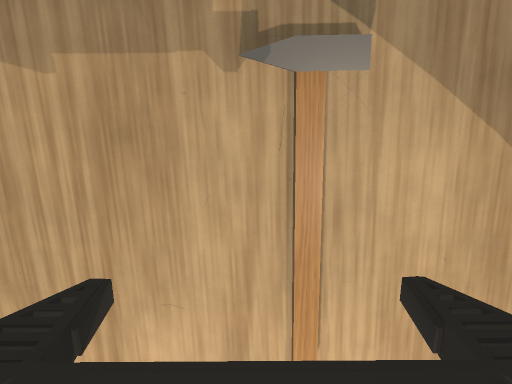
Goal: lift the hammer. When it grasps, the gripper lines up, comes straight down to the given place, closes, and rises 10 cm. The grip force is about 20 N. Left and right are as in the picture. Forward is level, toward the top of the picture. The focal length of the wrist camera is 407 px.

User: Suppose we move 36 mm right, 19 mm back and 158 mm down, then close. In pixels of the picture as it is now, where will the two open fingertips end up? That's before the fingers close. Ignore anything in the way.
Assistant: (246, 194) and (371, 193)

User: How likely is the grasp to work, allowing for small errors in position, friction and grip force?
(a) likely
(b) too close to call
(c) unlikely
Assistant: b
